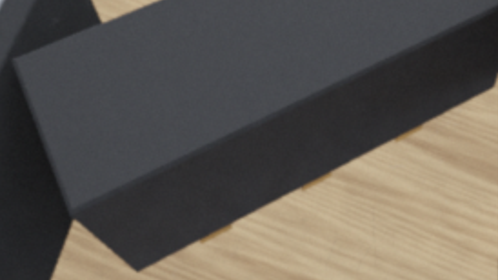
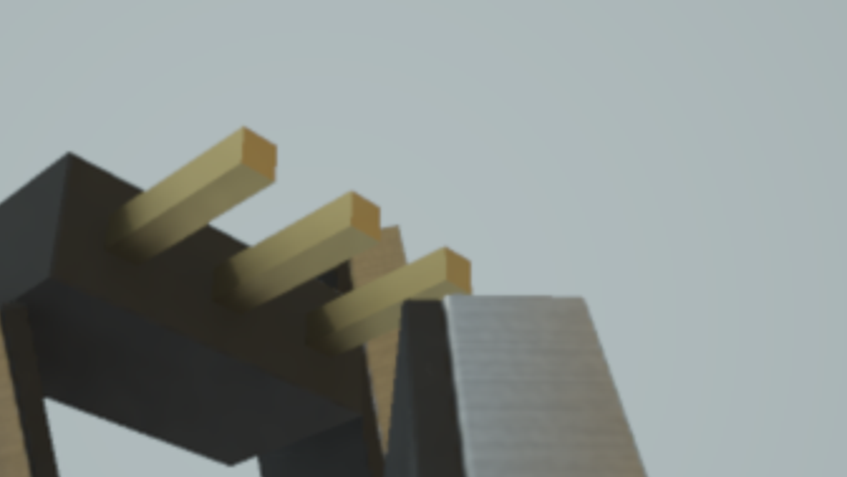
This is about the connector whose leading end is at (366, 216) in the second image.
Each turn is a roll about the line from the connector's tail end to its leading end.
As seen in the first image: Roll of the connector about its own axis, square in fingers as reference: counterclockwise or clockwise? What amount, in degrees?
Counterclockwise, 31°
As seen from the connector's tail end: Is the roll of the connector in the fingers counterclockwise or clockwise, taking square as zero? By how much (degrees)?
Counterclockwise, 31°
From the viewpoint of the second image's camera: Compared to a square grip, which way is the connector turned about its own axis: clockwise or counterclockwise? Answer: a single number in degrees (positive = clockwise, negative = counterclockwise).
31
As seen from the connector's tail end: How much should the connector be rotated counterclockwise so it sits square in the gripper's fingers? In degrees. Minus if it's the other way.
-31
